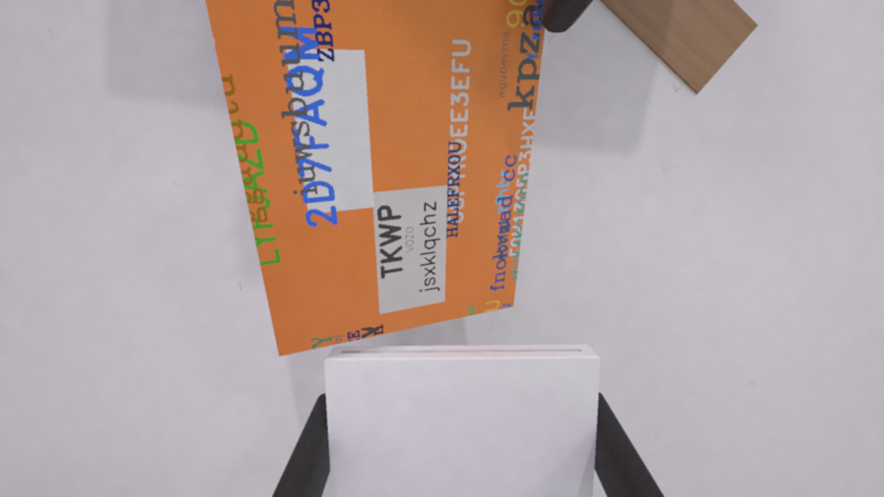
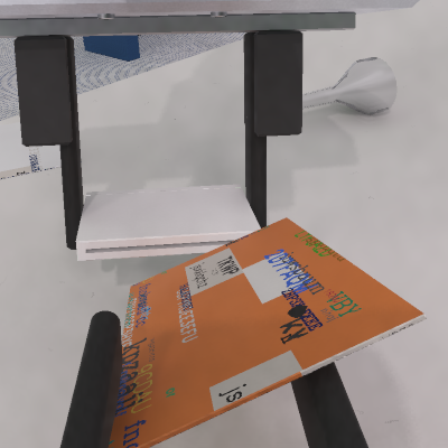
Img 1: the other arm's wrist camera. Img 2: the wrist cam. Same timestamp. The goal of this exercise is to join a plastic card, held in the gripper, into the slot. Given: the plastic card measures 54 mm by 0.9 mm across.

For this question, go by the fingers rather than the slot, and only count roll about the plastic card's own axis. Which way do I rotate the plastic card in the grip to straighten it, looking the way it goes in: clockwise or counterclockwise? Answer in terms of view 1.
clockwise
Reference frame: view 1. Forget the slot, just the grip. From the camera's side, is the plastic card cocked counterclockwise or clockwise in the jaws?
counterclockwise
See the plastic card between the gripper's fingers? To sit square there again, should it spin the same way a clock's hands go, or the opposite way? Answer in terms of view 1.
It should spin the same way as a clock's hands, by 22°.
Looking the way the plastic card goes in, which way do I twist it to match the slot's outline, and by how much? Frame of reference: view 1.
Clockwise, 21°
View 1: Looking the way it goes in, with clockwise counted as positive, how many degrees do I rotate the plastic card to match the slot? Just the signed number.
+21
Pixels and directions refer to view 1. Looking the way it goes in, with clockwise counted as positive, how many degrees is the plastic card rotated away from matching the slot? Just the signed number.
-21
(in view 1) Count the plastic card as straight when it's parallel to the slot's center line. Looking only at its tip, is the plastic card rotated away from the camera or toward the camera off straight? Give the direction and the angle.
Away from the camera, 17°
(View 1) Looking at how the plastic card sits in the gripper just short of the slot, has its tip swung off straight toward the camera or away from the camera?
Its tip has swung 17° away from the camera.
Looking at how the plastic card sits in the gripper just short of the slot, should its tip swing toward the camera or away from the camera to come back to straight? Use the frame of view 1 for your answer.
Its tip should swing 17° toward the camera.
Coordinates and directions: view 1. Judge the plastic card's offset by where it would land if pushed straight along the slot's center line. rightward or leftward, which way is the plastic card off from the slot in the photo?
leftward
